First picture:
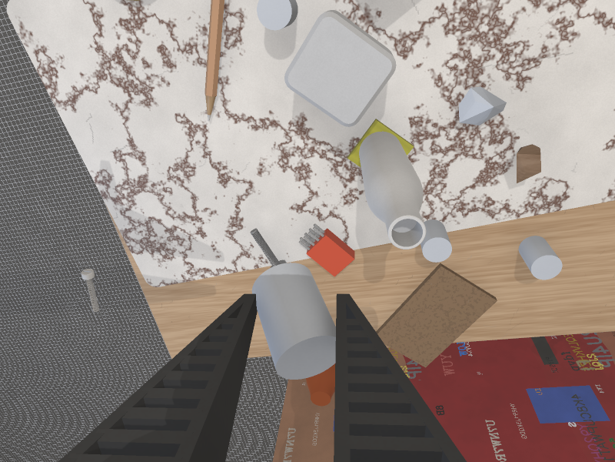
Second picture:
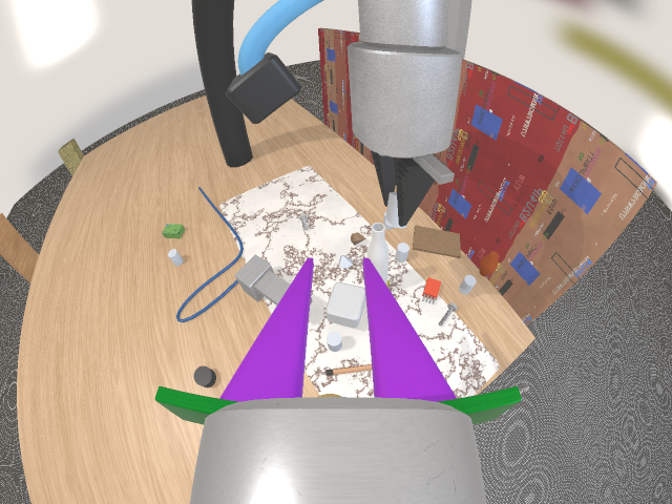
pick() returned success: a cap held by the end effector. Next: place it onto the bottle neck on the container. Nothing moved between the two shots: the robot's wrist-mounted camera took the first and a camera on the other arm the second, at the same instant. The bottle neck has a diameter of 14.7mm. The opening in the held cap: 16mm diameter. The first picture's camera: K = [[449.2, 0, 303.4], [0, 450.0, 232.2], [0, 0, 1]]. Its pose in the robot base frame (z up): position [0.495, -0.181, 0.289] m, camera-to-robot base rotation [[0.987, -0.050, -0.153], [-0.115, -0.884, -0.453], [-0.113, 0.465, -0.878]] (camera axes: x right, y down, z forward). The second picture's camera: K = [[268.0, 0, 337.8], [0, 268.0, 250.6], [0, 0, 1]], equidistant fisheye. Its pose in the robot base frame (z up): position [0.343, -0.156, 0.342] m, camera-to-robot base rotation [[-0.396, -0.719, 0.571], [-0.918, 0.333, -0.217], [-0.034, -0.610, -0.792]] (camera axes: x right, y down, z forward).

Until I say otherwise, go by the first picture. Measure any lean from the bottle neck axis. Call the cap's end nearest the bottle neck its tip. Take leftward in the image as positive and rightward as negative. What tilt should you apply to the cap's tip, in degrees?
-20°

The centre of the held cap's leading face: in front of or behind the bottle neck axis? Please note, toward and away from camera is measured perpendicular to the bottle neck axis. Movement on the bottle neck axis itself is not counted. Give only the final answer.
In front

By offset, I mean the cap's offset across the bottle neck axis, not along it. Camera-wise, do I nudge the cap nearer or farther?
farther

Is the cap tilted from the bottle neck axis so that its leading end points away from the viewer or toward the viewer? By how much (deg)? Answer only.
Toward, 21°

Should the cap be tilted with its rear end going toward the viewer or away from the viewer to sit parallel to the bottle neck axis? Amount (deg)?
Toward, 21°
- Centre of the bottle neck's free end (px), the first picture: (407, 233)
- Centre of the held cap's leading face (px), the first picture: (282, 284)
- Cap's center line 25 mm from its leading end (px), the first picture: (308, 353)
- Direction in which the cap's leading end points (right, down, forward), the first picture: [-0.31, -0.65, 0.69]
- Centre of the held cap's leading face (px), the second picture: (395, 224)
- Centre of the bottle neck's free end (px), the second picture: (378, 227)
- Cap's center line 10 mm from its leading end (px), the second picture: (397, 213)
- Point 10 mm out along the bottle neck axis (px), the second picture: (378, 220)
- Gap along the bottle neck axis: 46.4 mm
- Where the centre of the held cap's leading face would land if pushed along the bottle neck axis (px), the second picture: (393, 257)
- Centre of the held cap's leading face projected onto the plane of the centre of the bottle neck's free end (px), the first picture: (295, 224)

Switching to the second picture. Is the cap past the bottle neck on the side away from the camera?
No

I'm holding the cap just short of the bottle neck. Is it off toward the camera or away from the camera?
It's off toward the camera.
